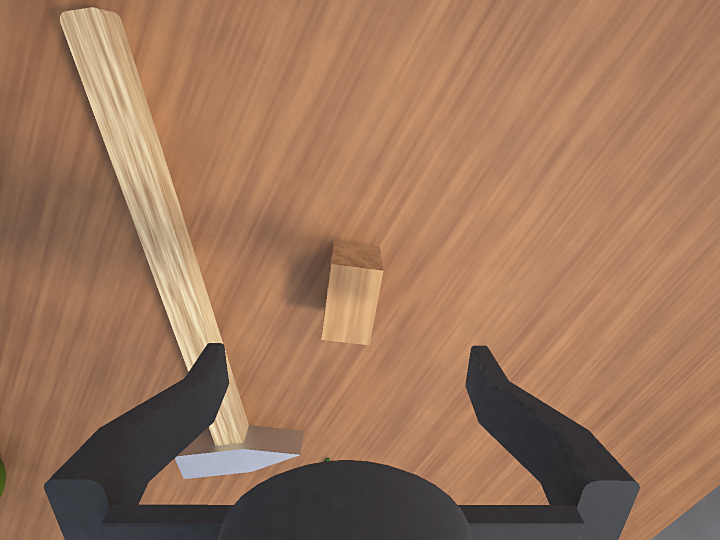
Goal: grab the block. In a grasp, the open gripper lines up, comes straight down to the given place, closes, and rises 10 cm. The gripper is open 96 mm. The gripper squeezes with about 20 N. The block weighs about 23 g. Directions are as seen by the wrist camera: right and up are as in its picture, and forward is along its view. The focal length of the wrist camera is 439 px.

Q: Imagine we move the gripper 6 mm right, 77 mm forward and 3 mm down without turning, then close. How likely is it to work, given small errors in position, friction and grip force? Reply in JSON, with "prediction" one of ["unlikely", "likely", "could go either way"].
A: {"prediction": "could go either way"}

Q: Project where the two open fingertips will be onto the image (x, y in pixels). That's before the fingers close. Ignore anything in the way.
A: (277, 342) and (445, 343)

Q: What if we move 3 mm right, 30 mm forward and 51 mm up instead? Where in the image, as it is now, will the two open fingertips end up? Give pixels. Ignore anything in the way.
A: (253, 240) and (458, 243)

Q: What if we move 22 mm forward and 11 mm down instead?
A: (241, 379) and (456, 381)
